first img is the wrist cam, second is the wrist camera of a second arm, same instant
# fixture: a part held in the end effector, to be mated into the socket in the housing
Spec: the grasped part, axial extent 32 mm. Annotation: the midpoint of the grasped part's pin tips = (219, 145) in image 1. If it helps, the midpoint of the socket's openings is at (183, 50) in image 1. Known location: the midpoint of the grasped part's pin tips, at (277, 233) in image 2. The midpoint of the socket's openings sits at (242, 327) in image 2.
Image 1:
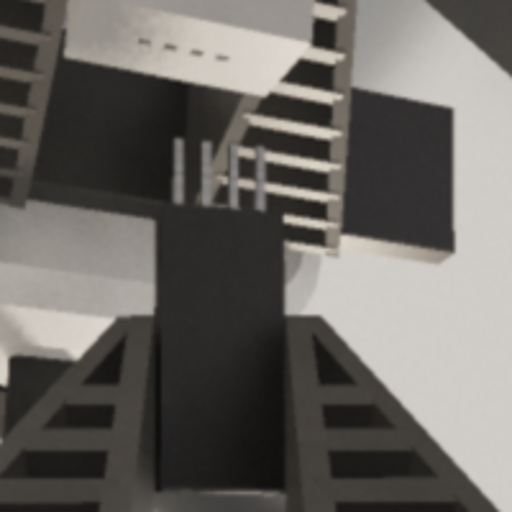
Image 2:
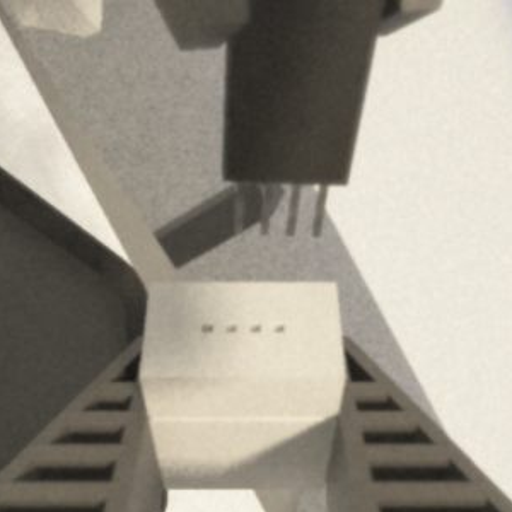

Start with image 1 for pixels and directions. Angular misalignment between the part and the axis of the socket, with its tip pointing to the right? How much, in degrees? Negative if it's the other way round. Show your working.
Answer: Tip at (219, 145)
30 mm back along its center line: (219, 472)
If it were straight, that would be at (191, 472)
The difference has a component of 26.9 px to the right
At about 11.36 px/mm, that's 26.9 / 11.36 = 2.4 mm
Its back end leans asin(2.4 / 30) = 5° that way, so its tip points to the left
Answer: -5
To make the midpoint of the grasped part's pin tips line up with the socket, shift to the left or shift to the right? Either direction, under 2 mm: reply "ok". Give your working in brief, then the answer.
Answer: Tip at (219, 145), socket at (183, 50)
Gap along the axis ≈ 9.8 mm
Pushed straight in, it lands at (228, 42)
Its miss has a component of 44.1 px to the right
Scale that way ≈ 10.72 px/mm
Offset = 44.1 / 10.72 = 4.1 mm
Answer: left
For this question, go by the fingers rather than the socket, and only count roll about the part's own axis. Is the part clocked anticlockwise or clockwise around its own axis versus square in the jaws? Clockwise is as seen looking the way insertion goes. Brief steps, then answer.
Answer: Across its tip, its midline runs from (174, 140) to (263, 149)
Square in the fingers, that would run from (173, 145) to (265, 144)
So it's rolled about 15° clockwise
Answer: clockwise
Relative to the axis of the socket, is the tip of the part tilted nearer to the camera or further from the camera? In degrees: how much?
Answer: 4° further
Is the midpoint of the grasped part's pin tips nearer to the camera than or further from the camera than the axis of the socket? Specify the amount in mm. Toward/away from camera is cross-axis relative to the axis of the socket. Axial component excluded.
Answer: 2.7 mm nearer
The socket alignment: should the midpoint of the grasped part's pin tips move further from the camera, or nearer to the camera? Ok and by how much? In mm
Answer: 2.7 mm further
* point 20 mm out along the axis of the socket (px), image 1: (164, 257)
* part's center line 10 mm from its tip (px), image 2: (288, 137)
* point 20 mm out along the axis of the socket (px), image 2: (240, 166)
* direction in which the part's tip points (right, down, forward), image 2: [-0.06, 0.62, 0.78]
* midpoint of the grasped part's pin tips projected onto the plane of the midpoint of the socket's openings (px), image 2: (274, 302)
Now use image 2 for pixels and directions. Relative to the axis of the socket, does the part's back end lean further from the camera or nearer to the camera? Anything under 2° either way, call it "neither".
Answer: further
